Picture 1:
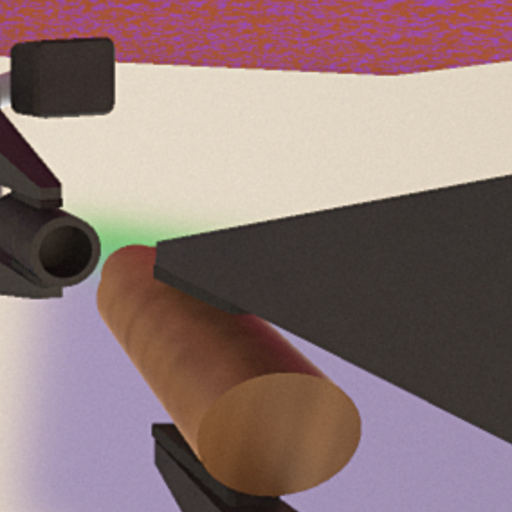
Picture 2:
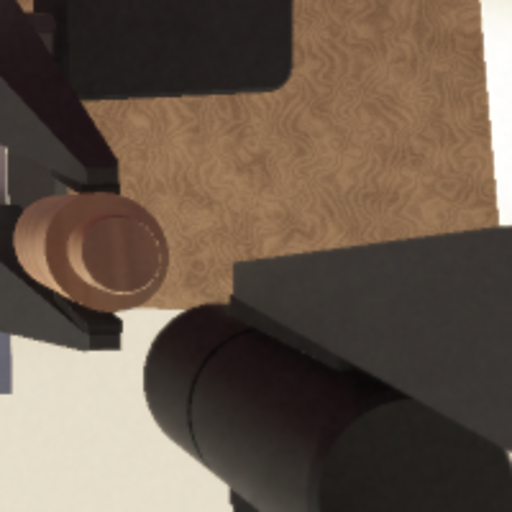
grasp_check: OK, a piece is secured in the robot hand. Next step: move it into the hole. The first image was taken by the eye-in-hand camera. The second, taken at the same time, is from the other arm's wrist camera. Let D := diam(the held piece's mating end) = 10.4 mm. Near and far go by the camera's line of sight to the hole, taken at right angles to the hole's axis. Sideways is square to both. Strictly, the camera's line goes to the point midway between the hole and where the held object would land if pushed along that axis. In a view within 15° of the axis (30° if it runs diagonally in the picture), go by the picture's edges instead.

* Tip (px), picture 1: (133, 271)
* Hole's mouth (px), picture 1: (65, 252)
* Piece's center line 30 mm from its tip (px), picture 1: (249, 404)
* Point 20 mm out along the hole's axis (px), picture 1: (123, 289)
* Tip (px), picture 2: (120, 254)
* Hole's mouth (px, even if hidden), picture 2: (219, 380)
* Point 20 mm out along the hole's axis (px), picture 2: (124, 322)
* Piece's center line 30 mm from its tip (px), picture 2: (68, 243)
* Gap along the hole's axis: 28.1 mm
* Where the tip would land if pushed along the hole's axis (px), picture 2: (253, 313)
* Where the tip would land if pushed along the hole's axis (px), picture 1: (49, 222)
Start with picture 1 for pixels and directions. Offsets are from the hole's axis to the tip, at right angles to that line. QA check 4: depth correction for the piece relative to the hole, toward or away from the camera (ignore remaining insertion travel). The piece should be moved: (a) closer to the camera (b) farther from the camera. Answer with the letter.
b
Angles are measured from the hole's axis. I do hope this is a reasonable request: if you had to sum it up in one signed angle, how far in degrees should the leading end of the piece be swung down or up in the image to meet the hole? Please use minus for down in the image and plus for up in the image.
-12°
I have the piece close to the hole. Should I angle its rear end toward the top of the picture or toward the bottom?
Top
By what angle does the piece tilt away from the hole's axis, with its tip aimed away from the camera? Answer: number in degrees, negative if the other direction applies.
3
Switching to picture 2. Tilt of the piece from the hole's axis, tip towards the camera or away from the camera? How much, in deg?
Towards, 13 degrees
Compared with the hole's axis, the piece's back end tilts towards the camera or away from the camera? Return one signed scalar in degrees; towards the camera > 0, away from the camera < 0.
-13
